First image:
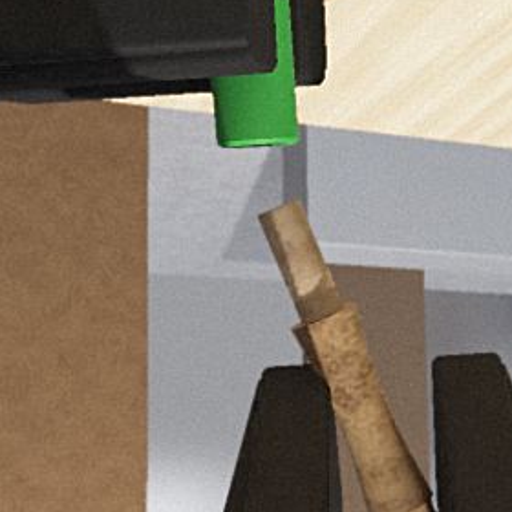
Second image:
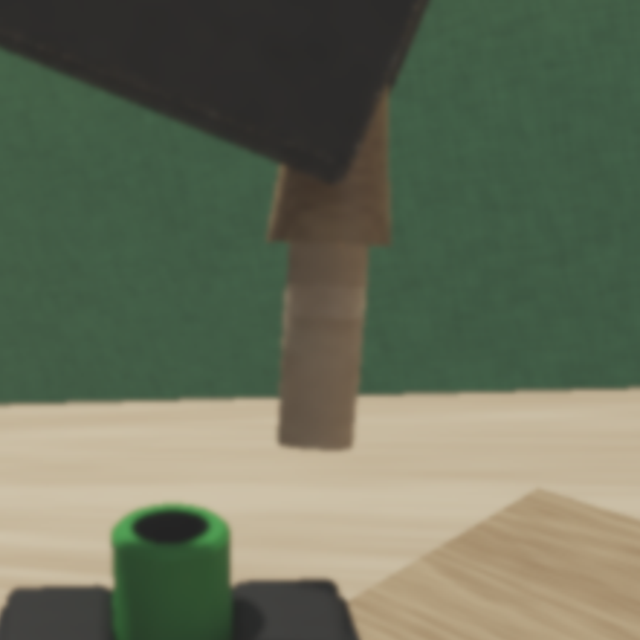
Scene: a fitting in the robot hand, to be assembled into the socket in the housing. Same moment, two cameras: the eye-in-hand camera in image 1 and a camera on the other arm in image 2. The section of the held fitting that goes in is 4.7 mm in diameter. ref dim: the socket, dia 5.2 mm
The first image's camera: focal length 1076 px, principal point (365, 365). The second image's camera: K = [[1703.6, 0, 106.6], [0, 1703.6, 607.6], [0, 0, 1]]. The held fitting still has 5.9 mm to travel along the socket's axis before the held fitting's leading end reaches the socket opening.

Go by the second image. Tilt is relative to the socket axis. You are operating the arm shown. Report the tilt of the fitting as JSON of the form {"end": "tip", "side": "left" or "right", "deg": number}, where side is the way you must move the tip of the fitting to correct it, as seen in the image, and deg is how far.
{"end": "tip", "side": "right", "deg": 4}

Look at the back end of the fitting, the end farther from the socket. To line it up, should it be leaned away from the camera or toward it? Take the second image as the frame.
Toward it

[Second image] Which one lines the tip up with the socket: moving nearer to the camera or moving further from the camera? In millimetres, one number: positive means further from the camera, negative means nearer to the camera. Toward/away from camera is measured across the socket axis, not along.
1

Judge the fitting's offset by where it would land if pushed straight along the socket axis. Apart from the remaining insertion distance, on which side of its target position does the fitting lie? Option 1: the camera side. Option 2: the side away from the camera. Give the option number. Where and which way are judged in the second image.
1

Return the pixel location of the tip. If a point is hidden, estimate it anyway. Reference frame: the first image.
(278, 207)

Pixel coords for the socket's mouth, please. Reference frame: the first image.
(258, 145)

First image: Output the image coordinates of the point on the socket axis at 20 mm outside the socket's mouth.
(275, 356)

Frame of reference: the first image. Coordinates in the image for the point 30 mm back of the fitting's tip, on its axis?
(386, 469)

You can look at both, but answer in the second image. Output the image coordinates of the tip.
(314, 446)

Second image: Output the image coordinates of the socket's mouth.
(170, 526)

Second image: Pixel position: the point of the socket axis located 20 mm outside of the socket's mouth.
(161, 217)

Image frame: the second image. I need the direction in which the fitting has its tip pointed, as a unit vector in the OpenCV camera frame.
[-0.04, 0.98, 0.20]

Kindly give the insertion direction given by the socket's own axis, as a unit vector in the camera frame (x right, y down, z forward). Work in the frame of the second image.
[0.04, 0.87, 0.49]

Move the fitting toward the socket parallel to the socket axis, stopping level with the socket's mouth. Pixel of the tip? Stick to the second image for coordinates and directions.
(313, 533)

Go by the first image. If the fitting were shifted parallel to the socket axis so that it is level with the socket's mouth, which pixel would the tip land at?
(273, 148)

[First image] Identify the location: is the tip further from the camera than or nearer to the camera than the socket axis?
Further
